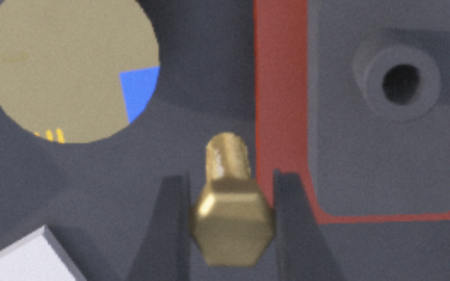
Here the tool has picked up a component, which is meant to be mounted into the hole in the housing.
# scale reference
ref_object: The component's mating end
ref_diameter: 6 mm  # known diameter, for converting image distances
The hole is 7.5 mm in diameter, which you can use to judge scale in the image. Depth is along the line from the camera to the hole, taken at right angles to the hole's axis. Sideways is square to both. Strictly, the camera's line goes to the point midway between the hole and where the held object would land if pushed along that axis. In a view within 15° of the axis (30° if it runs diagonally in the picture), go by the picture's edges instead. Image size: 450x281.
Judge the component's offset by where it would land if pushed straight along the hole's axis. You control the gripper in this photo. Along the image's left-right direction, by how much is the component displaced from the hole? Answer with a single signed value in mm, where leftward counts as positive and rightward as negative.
+29.8 mm
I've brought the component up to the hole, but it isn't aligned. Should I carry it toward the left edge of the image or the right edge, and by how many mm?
The right edge, 29.8 mm
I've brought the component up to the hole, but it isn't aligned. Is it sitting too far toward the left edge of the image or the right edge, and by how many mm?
The left edge, 29.8 mm
